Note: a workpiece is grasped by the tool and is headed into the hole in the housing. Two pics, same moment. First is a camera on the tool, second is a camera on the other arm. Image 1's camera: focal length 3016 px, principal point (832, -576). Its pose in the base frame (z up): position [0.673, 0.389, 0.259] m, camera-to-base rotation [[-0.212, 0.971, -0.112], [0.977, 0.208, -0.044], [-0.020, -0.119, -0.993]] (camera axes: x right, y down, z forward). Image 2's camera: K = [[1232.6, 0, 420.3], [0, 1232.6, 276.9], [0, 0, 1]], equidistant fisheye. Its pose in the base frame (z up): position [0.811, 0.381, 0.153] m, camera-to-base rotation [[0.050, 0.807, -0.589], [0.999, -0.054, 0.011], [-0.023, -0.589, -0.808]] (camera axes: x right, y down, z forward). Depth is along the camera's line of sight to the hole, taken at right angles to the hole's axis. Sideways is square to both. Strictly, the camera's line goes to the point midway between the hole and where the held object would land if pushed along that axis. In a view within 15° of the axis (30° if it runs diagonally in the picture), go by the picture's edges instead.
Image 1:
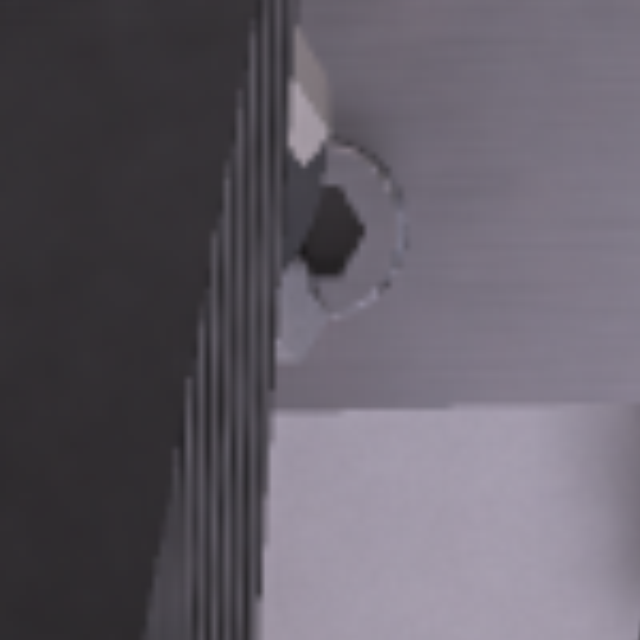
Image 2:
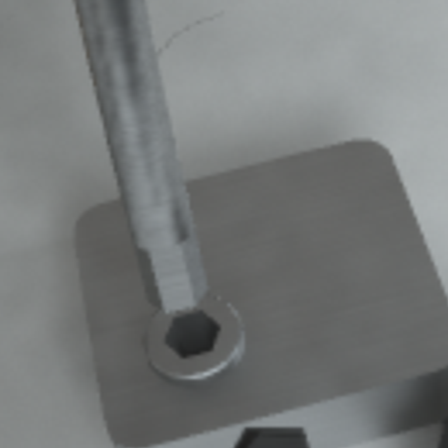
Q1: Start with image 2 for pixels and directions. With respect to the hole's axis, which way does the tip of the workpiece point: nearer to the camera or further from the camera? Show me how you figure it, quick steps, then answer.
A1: Tip at (178, 298)
30 mm back along its center line: (128, 86)
If it were straight, that would be at (130, 138)
The difference has a component of 60.7 px further from the camera
At about 6.21 px/mm, that's 60.7 / 6.21 = 9.8 mm
Its tail end leans asin(9.8 / 30) = 19° that way, so its tip points nearer to the camera
Answer: Nearer

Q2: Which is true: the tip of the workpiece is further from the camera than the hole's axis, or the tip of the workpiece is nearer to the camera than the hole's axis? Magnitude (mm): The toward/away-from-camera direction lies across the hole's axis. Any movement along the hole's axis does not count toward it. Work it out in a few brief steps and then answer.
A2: Image 2: tip at (178, 298), hole at (192, 334)
Image 1: tip at (278, 317), hole at (314, 232)
Let g be the gap along the axis, d the offset away from image 2's camera, and s the offset to the right in image 2
s ≈ -0.3 mm
In image 2 it looks 4.9 mm out along the axis: 0.58 g + 0.82 d = 4.9
In image 1 it looks 3.4 mm across the axis (down is positive): -0.85 d + 0.53 s = 3.4
Solving: g = 14.4 mm, d = -4.2 mm
Answer: Nearer, 4.2 mm
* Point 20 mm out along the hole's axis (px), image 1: (262, 272)
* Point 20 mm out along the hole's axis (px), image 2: (165, 246)
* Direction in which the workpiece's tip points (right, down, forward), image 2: [0.09, 0.82, 0.57]
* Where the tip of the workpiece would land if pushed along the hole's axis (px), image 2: (197, 358)
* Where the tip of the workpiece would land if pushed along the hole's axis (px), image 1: (315, 285)

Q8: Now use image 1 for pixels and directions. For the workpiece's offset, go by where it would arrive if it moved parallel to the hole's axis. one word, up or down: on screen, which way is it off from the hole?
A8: down

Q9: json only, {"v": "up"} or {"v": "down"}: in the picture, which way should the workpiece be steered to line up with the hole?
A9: {"v": "up"}
